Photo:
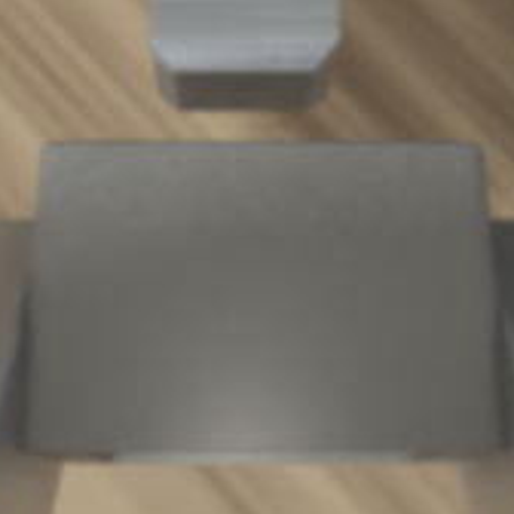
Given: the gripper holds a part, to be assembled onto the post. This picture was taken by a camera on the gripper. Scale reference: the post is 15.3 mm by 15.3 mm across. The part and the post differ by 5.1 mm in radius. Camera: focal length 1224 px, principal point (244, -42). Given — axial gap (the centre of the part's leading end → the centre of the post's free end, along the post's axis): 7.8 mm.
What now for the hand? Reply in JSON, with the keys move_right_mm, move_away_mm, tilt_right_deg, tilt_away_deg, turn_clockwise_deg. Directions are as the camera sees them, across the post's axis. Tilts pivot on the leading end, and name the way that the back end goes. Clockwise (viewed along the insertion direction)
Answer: {"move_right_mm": -1.3, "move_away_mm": -3.2, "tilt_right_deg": 0, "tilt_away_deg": 0, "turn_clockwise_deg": 0}
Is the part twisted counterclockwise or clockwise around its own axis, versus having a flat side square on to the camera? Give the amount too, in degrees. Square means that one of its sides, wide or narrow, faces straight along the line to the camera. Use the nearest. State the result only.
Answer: 1° clockwise
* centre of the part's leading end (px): (259, 192)
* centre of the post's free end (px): (243, 92)
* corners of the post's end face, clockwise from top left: (173, 70), (313, 70), (306, 111), (179, 111)
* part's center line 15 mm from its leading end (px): (259, 379)
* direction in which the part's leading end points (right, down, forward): [0.00, -0.91, 0.41]
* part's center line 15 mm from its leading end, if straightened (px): (260, 379)
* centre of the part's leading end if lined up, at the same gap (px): (243, 183)
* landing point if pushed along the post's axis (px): (258, 103)
